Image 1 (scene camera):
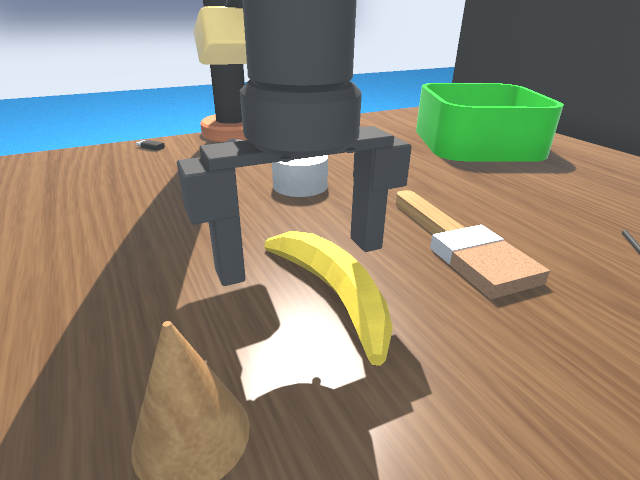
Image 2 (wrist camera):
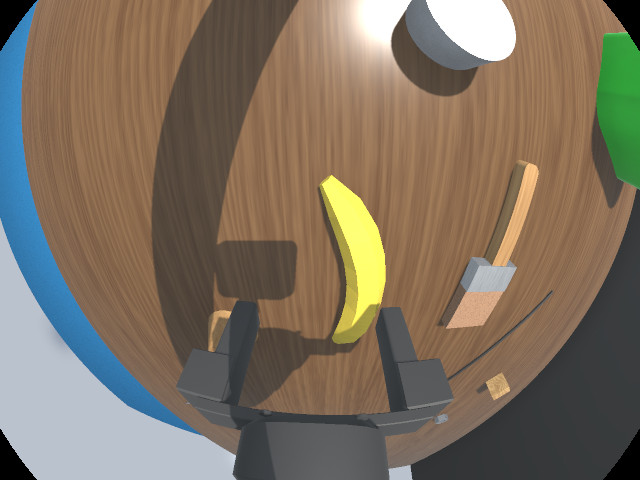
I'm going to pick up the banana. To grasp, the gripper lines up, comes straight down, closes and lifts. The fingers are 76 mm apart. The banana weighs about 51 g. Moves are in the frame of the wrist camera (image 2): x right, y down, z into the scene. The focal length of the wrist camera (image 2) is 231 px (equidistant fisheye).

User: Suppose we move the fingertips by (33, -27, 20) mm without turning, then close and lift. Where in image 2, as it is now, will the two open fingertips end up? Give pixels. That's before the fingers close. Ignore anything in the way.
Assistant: (311, 268) and (415, 271)

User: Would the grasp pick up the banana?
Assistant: Yes

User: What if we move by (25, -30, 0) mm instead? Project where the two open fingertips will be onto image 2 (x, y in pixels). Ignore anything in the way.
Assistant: (295, 268) and (415, 271)

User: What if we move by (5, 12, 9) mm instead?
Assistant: (270, 326) and (380, 330)

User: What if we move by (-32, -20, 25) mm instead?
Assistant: (226, 276) and (326, 282)

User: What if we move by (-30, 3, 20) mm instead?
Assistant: (227, 306) and (329, 314)
